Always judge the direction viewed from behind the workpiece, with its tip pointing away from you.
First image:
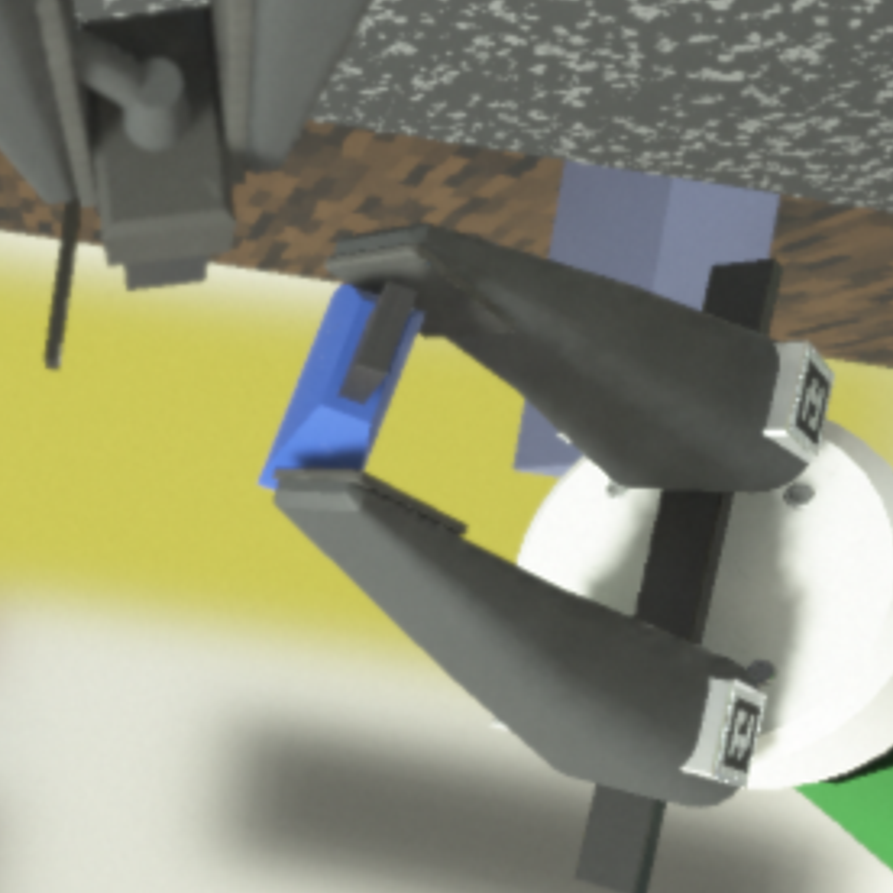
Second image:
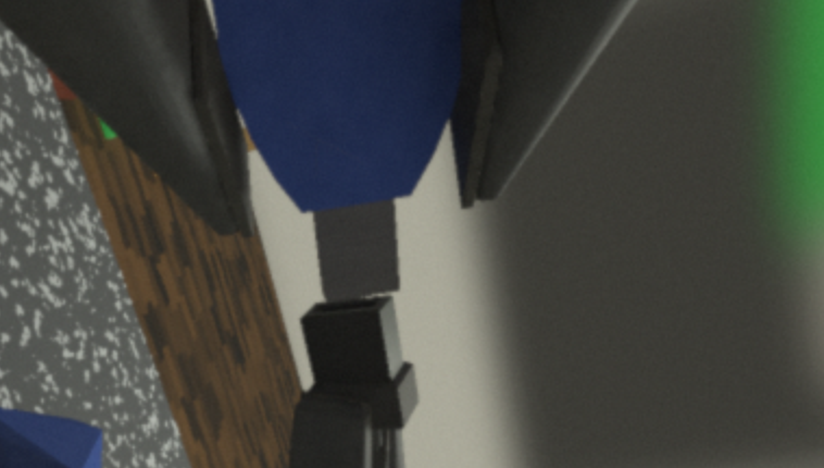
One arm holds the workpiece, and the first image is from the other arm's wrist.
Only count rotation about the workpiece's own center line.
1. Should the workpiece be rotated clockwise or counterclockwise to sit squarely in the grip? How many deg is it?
7 deg clockwise
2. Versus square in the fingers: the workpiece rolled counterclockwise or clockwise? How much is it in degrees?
7 deg counterclockwise
